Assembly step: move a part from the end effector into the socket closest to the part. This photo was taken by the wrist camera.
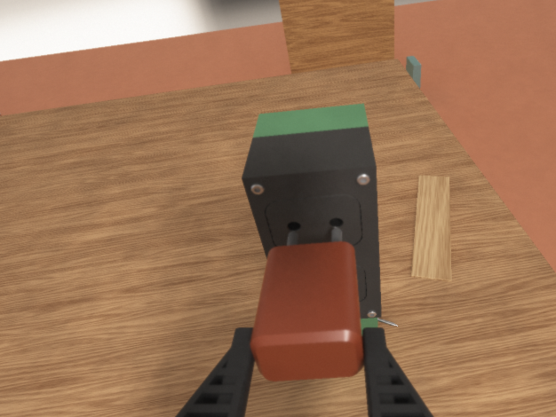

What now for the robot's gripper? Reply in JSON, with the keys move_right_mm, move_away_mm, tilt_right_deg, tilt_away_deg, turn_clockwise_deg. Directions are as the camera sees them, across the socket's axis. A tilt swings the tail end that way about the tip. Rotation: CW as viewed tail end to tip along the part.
{"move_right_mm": 0.0, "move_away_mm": 0.0, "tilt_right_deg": 1, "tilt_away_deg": 6, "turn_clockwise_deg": 0}
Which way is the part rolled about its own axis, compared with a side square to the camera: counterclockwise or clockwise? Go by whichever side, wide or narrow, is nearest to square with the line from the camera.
Counterclockwise
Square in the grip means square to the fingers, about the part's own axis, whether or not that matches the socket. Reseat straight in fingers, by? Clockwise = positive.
+5.9°
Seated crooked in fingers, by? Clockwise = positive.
-5.9°
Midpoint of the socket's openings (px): (315, 224)
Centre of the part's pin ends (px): (314, 232)
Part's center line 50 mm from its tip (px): (309, 336)
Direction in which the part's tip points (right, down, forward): [0.00, -0.51, 0.86]
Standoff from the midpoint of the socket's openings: 4.8 mm
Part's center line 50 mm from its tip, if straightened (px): (312, 346)
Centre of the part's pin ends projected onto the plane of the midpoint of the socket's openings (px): (315, 224)
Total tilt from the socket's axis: 6.4 degrees
